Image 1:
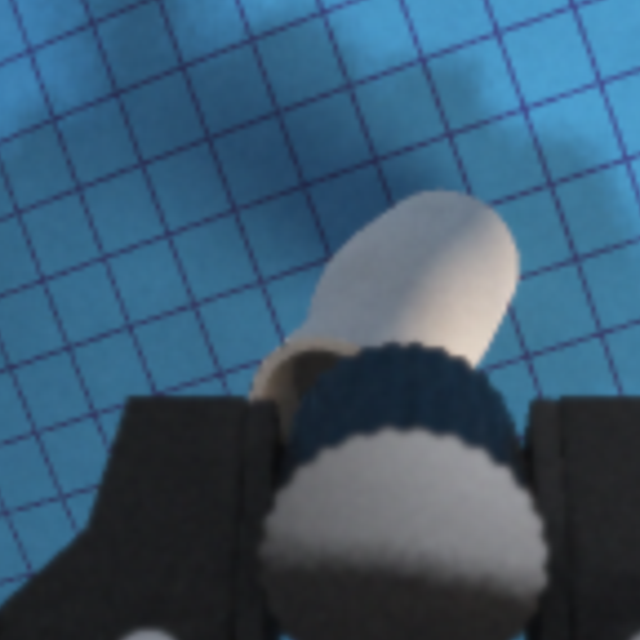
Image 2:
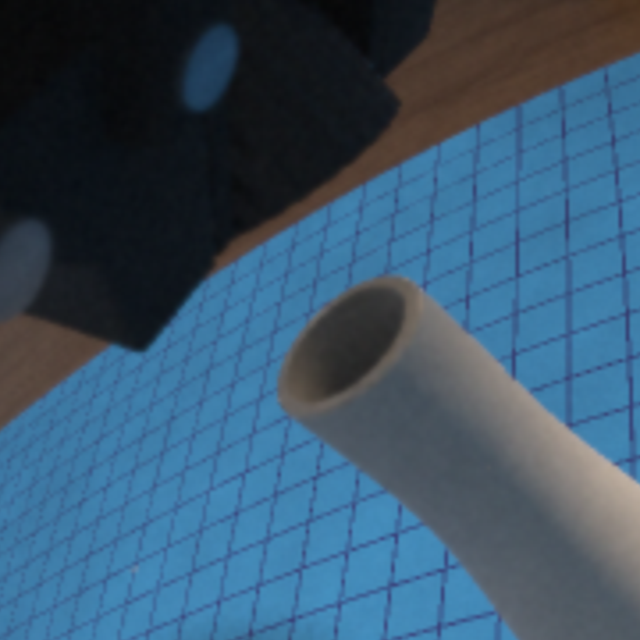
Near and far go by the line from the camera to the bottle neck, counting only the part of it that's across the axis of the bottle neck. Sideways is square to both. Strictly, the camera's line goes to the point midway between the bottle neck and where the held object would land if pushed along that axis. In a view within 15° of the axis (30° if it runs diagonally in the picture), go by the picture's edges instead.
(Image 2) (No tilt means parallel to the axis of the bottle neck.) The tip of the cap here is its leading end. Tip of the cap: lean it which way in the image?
Right

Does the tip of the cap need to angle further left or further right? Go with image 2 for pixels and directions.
Further right

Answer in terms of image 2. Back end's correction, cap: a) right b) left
b

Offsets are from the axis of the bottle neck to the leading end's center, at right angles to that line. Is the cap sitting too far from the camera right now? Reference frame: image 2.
Yes

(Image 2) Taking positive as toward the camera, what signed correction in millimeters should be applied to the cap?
+5 mm

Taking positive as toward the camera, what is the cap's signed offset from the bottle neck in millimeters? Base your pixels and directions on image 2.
-5 mm

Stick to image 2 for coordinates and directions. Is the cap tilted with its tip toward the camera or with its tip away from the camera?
It's tilted 6° with its tip toward the camera.

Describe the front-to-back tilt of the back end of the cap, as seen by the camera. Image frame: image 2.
Leaning away from the camera

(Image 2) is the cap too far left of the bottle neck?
no

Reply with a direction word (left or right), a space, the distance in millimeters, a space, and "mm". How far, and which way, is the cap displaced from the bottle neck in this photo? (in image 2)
right 7 mm
